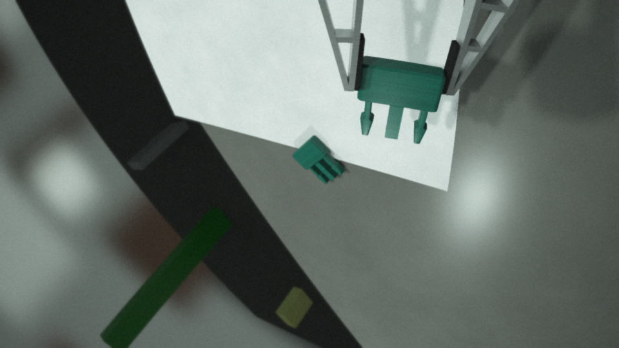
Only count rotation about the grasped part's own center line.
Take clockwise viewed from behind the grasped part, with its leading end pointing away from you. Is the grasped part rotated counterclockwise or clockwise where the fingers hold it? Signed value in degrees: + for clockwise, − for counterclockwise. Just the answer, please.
+14
